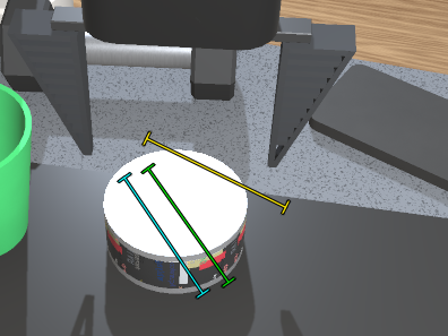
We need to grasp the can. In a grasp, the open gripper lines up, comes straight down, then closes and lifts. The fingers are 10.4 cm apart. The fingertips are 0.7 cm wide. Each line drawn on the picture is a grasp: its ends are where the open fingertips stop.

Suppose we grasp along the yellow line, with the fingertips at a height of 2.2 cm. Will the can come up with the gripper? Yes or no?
No
